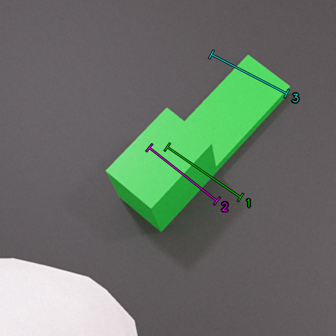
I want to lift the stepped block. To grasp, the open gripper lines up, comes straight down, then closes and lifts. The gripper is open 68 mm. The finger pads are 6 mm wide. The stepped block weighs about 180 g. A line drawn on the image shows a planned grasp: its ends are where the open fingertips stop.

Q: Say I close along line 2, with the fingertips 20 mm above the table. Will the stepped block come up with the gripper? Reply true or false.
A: true
